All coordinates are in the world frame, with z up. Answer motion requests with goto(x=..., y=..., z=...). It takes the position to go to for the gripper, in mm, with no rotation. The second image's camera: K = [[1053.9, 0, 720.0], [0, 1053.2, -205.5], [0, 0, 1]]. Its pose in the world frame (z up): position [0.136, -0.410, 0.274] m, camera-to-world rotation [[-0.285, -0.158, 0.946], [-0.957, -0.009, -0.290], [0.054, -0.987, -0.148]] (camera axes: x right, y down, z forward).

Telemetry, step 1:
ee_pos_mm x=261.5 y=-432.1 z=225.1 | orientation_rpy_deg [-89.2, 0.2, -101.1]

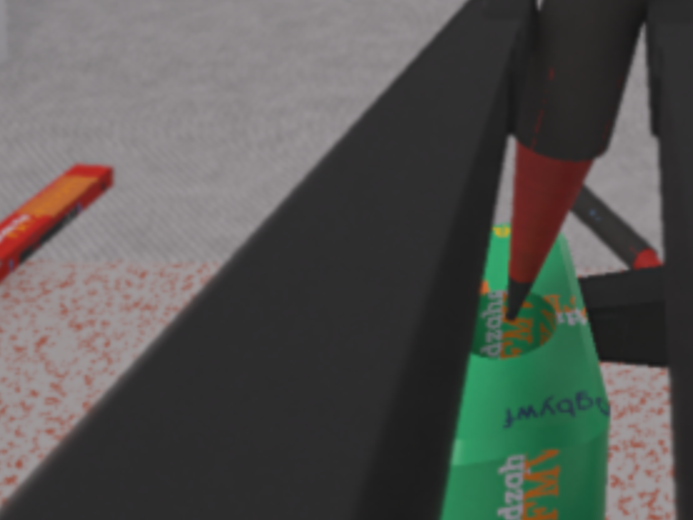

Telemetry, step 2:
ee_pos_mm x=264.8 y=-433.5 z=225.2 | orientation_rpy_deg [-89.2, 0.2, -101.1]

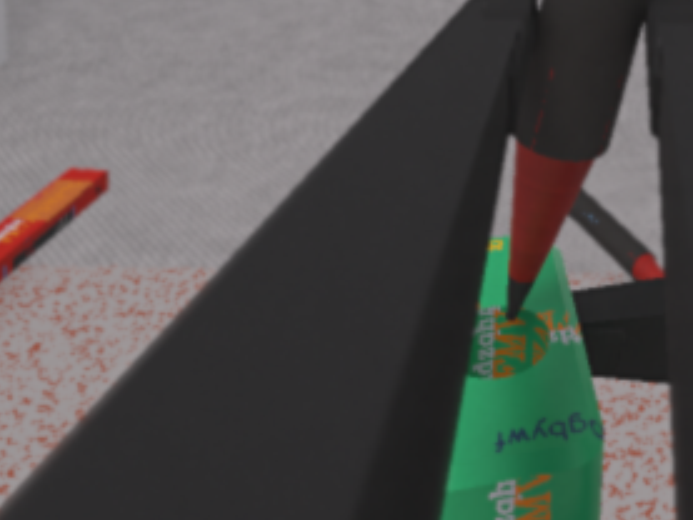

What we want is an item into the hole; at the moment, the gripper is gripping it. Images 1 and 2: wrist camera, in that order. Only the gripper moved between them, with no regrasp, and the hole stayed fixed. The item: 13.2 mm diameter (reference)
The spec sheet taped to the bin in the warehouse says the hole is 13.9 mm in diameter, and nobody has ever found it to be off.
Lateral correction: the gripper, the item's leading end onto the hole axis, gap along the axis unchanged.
goto(x=261.2, y=-431.4, z=225.1)
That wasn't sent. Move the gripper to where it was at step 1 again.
goto(x=261.5, y=-432.1, z=225.1)
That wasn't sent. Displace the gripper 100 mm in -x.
goto(x=164.8, y=-433.5, z=225.2)
